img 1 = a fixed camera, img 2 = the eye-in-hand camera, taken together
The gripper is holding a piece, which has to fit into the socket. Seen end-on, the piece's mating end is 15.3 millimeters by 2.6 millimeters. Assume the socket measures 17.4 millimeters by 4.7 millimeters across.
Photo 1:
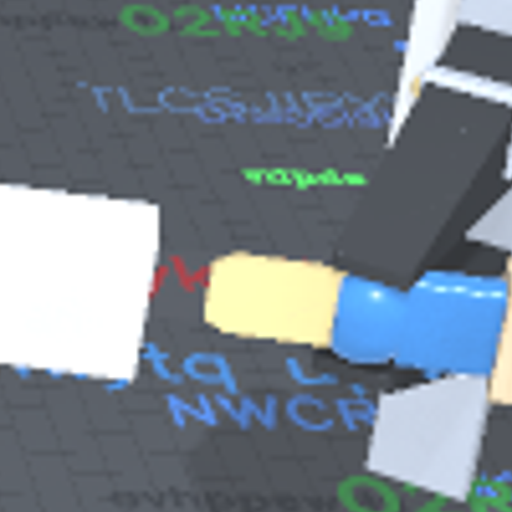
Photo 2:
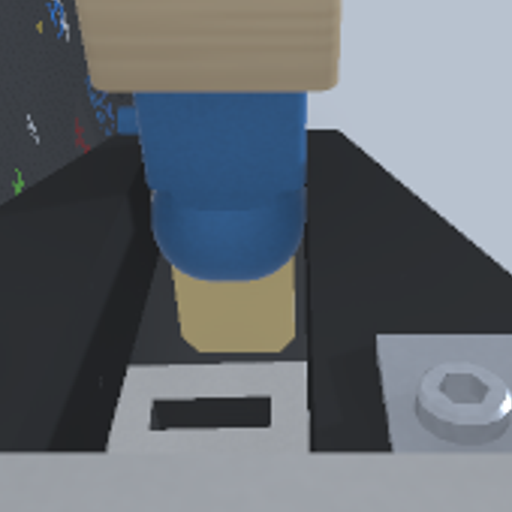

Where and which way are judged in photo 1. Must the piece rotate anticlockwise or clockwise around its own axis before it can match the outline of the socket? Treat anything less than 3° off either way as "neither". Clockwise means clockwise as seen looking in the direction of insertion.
neither
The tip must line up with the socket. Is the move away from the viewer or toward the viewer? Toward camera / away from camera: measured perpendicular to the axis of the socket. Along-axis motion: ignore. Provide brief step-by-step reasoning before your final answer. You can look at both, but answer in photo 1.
Photo 1: tip at (208, 289), socket at (146, 293)
Photo 2: tip at (239, 346), socket at (210, 413)
Let g be the gap along the axis, d the offset away from photo 1's camera, and s the offset downward in photo 1
s ≈ -2.1 mm
In photo 1 it looks 11.1 mm out along the axis: 1.0 g - 0.07 d = 11.1
In photo 2 it looks 5.5 mm across the axis (right is positive): -0.66 d - 0.75 s = 5.5
Solving: g = 10.7 mm, d = -5.9 mm
Answer: Away
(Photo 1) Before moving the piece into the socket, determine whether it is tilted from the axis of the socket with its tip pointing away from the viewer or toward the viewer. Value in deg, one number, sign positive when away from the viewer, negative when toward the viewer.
+3
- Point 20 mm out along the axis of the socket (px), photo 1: (254, 307)
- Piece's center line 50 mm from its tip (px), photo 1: (484, 327)
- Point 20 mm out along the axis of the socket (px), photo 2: (198, 337)
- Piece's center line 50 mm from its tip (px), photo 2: (220, 65)
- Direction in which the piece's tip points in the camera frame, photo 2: [0.00, 0.77, 0.64]
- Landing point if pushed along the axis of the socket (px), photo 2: (244, 385)
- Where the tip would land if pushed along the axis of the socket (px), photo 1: (150, 282)
